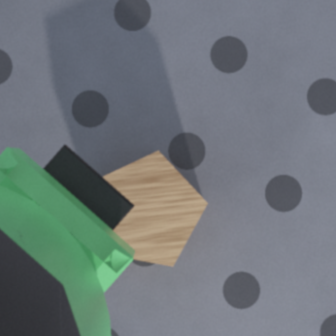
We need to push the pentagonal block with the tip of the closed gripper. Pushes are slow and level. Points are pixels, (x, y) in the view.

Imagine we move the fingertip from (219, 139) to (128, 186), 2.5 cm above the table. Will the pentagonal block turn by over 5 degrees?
Yes.
